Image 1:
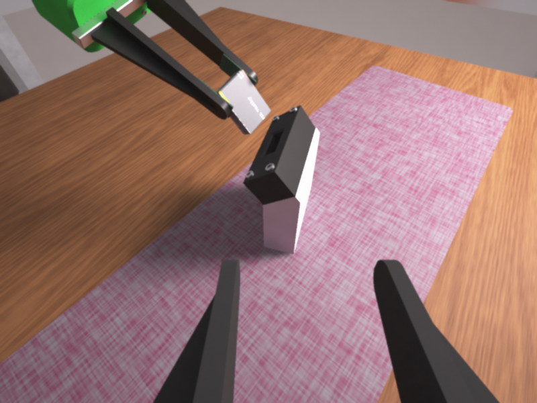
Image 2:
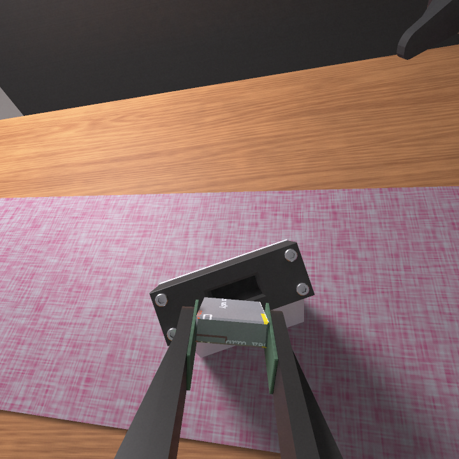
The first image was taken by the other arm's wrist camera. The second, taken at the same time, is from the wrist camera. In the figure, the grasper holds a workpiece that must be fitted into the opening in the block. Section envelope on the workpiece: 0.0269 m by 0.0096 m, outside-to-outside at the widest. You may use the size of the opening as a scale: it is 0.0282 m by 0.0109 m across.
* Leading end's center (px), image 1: (257, 123)
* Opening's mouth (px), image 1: (273, 141)
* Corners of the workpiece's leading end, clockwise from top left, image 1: (264, 113), (270, 112), (251, 133), (245, 134)
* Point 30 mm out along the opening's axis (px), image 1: (250, 112)
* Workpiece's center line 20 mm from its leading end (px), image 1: (242, 102)
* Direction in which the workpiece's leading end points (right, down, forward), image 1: [0.56, 0.66, 0.50]
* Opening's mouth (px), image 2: (234, 293)
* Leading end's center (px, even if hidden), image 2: (231, 309)
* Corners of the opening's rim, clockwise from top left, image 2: (206, 292), (256, 275), (262, 294), (213, 311)
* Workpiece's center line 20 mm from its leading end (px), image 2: (231, 319)
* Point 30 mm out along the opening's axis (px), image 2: (236, 306)
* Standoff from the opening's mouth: 18.3 mm
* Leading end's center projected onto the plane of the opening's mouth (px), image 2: (230, 300)
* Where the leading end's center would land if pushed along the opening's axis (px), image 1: (271, 140)
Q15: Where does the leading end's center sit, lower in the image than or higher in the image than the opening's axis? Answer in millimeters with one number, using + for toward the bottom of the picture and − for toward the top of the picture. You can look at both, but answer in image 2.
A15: 4.1
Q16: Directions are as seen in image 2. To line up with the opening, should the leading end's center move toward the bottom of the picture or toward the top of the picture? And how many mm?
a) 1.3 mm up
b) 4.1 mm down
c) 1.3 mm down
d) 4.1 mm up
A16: d
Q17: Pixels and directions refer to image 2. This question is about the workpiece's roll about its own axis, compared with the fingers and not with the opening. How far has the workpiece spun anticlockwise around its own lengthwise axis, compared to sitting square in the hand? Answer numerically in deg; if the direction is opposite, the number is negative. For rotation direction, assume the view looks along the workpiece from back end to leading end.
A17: -2
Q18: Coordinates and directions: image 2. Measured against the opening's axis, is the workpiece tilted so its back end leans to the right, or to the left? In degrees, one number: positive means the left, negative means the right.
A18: 1
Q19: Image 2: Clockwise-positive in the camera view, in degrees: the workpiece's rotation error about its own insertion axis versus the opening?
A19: 24°
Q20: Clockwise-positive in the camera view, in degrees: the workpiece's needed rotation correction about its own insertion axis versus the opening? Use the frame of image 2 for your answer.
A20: -24°
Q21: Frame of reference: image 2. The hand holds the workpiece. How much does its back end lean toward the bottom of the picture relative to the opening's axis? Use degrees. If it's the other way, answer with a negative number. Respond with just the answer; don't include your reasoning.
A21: -1
